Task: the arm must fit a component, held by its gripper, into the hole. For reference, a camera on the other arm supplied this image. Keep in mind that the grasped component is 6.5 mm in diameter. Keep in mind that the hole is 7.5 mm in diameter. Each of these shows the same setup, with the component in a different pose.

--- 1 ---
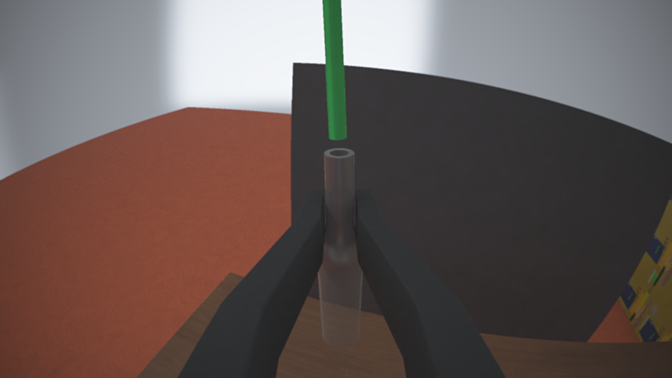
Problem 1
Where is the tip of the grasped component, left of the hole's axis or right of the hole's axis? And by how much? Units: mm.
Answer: 0 mm
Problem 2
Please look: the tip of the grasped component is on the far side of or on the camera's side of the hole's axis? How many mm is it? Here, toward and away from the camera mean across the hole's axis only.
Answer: Camera's side, 2 mm
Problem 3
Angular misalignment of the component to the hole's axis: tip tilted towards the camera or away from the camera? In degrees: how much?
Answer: Away, 1°
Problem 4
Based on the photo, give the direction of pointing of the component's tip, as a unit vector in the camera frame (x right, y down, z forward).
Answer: [0.04, 0.89, 0.45]

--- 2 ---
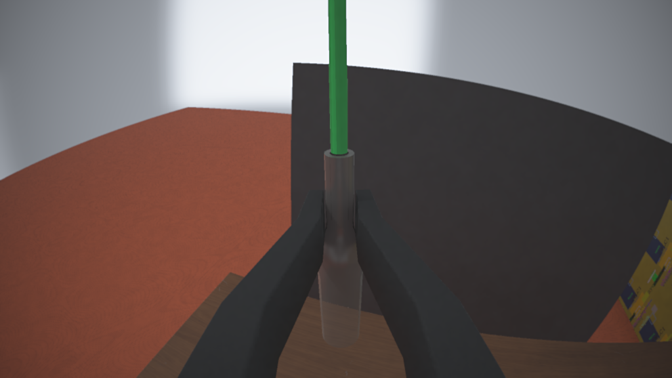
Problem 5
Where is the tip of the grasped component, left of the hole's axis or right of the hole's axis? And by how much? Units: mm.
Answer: 0 mm
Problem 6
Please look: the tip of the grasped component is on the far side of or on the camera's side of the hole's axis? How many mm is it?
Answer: 0 mm
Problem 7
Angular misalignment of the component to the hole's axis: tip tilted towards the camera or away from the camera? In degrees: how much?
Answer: 0°
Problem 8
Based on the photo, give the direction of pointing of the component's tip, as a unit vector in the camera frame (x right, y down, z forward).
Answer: [0.02, 0.90, 0.44]

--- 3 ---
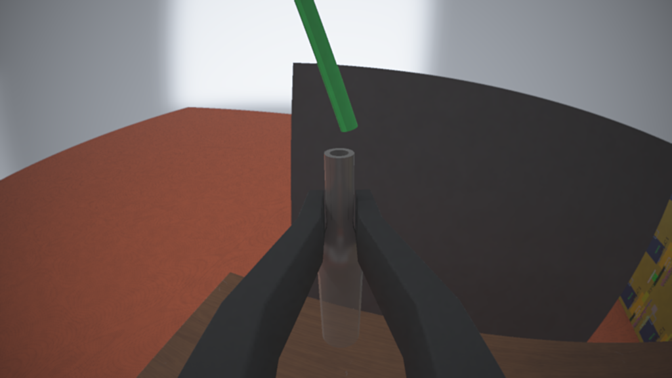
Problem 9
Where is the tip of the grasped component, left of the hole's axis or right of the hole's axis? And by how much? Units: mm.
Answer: Right, 4 mm
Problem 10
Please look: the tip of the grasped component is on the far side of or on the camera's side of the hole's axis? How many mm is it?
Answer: Camera's side, 2 mm
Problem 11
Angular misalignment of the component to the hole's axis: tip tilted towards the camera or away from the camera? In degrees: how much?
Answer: Away, 3°
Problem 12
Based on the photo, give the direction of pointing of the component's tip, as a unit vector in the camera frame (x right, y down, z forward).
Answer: [0.32, 0.83, 0.45]

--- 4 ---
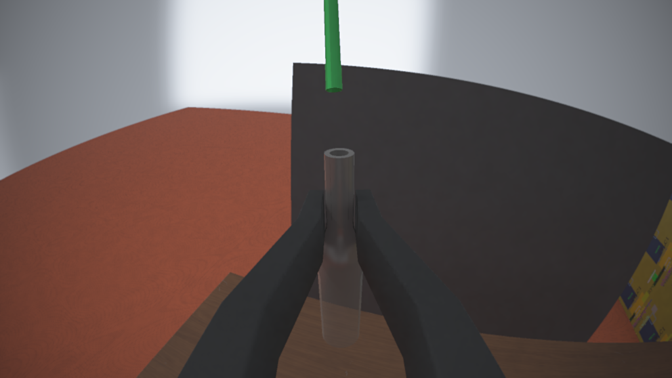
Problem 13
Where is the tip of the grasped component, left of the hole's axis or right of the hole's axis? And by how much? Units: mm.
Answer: Left, 2 mm
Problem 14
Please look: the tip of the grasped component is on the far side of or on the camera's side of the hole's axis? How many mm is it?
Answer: Far side, 11 mm
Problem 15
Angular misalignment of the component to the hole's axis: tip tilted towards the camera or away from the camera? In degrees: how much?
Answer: Towards, 24°
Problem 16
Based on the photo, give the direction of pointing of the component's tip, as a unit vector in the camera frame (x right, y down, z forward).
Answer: [0.03, 1.00, 0.03]

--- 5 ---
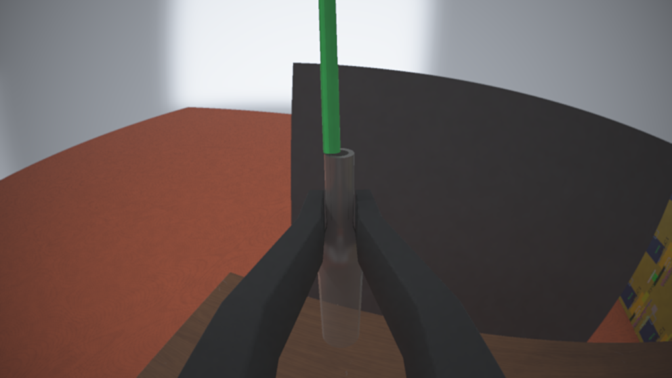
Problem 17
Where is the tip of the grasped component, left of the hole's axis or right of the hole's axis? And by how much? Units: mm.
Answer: Left, 3 mm
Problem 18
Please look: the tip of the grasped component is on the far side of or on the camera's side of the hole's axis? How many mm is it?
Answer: 0 mm
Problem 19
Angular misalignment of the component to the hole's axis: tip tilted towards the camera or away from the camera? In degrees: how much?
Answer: Towards, 6°
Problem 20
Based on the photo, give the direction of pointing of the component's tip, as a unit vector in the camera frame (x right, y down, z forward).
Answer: [0.03, 0.94, 0.35]

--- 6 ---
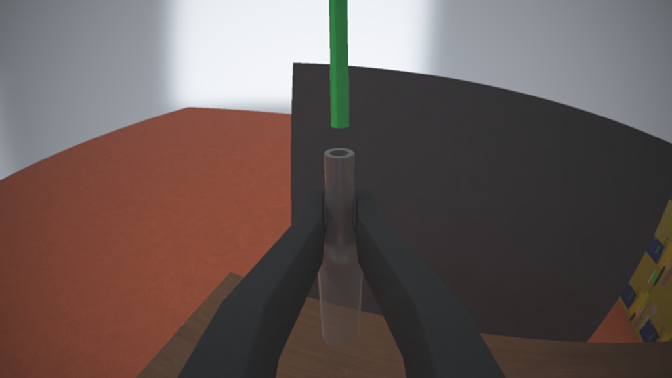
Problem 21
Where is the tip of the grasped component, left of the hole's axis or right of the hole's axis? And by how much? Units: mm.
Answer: 0 mm
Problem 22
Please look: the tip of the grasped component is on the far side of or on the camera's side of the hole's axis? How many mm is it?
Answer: Camera's side, 2 mm
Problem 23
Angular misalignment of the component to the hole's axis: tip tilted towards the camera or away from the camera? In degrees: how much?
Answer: 0°
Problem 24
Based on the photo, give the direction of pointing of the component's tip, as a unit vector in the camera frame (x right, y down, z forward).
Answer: [0.02, 0.90, 0.44]

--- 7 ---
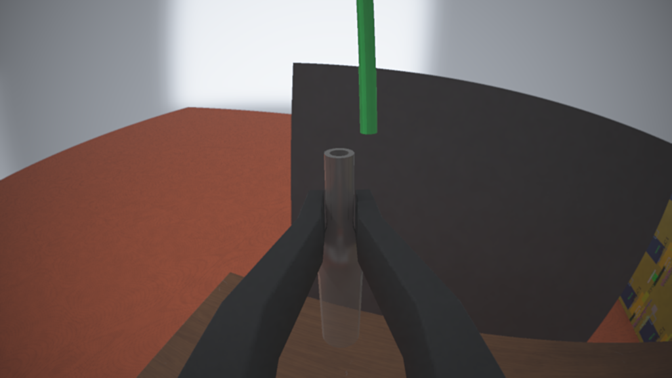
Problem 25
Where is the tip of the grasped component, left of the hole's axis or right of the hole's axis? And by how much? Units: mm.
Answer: Right, 11 mm
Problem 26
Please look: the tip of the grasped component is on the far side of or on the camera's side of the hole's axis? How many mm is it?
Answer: Far side, 4 mm
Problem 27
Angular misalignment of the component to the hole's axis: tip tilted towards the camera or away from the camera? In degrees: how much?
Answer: Towards, 2°
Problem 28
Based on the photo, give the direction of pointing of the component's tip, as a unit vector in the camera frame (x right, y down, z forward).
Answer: [0.04, 0.91, 0.41]

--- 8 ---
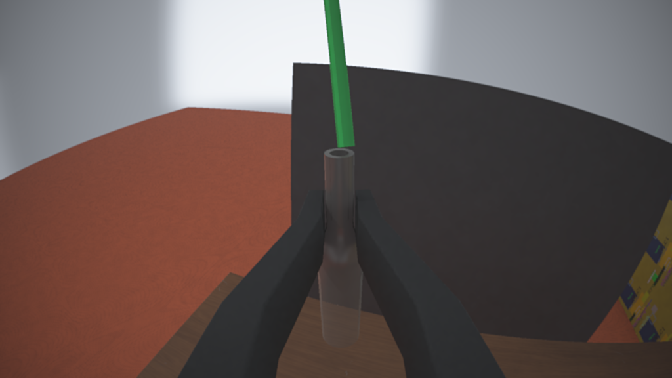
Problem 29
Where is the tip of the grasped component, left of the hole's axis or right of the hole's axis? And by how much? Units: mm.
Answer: Right, 3 mm
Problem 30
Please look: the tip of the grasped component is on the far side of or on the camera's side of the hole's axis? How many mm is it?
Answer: 0 mm
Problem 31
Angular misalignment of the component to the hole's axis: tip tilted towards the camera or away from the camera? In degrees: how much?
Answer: Towards, 18°
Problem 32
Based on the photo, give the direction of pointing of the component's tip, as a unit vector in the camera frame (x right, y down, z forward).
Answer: [0.09, 0.99, 0.14]
